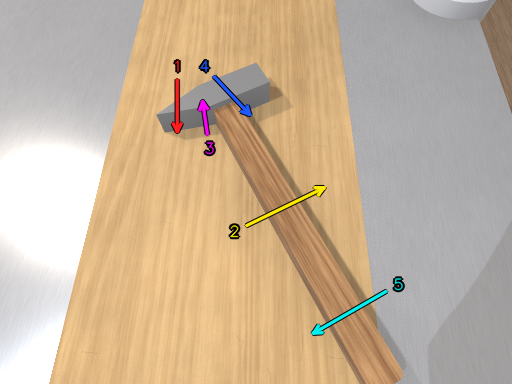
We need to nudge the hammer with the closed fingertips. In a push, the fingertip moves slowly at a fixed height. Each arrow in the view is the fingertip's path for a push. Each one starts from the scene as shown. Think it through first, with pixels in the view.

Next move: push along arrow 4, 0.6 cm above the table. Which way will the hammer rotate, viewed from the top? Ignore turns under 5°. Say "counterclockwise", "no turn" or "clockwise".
Center of mass: [231, 112]
Path: [214, 76] to [249, 114]
Looking along the push, its line passes 1.4 cm left of the center of mass.
Pushing on the left turns it clockwise.
Answer: clockwise

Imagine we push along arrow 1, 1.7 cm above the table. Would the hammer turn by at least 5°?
Center of mass: [231, 112]
Path: [177, 80] to [177, 131]
Looking along the push, its line passes 4.4 cm right of the center of mass.
Pushing on the right turns it counterclockwise.
Answer: Yes

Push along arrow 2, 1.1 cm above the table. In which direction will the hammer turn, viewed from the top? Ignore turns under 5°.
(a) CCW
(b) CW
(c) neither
Center of mass: [231, 112]
Path: [246, 225] to [323, 187]
Looking along the push, its line passes 9.4 cm right of the center of mass.
Pushing on the right turns it counterclockwise.
Answer: a
